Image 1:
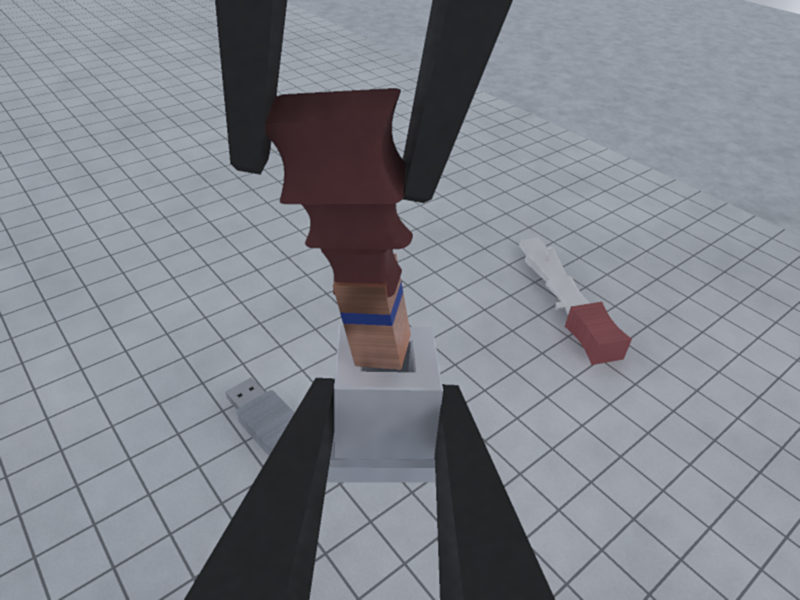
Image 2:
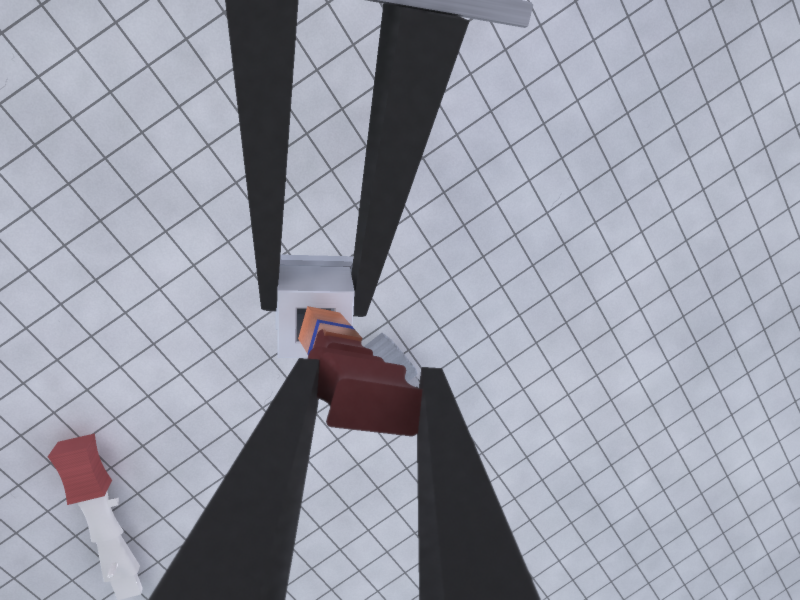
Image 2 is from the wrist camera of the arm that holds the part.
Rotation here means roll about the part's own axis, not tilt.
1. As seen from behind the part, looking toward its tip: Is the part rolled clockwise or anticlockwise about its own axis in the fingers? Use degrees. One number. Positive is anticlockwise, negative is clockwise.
-13

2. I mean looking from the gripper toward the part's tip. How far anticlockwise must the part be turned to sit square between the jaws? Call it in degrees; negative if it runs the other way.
13

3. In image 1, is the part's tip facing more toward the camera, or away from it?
Away

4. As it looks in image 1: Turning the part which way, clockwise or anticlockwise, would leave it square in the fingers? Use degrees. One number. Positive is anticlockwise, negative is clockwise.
13

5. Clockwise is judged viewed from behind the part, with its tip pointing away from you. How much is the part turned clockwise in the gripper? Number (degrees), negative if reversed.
13
